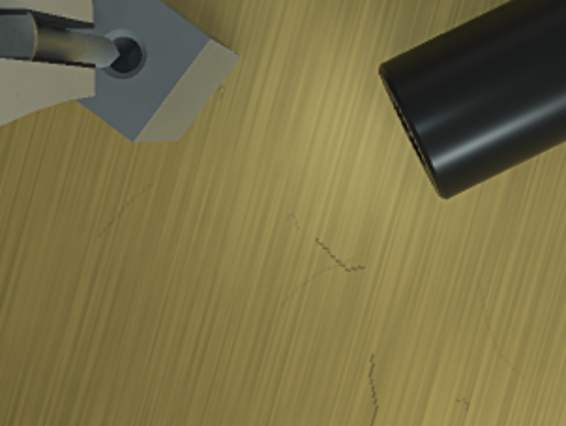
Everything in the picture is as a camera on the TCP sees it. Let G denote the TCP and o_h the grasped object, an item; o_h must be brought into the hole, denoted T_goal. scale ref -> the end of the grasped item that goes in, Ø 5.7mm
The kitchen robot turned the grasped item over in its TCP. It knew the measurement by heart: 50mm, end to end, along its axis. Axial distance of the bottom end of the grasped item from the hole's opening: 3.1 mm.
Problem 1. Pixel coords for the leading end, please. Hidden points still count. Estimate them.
(117,54)
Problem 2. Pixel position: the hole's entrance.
(121,54)
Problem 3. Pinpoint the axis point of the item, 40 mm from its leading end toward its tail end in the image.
(22,41)
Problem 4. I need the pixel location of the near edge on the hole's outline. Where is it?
(139,59)
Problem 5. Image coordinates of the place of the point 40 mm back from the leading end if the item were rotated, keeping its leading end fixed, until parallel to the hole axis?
(37,29)
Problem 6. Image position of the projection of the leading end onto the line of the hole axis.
(117,52)
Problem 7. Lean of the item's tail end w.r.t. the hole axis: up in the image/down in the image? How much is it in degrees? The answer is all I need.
down, 3°
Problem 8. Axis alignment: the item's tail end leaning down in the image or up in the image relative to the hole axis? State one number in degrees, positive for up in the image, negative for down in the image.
-3
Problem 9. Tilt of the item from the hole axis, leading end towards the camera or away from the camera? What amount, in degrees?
towards, 2°
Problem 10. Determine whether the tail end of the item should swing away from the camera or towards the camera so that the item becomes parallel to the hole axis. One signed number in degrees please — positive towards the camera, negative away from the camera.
2
